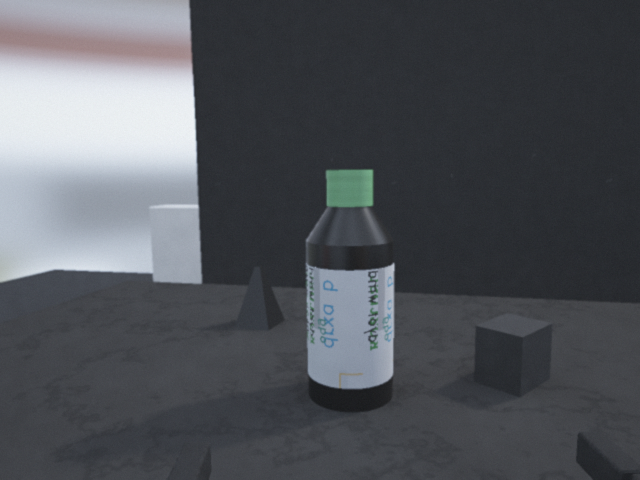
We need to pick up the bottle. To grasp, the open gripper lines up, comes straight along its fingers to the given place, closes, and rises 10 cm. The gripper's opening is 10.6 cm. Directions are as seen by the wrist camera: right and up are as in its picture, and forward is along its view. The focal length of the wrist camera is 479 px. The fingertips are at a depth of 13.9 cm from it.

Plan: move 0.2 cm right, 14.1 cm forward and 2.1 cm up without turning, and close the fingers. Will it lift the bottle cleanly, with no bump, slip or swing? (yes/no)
no
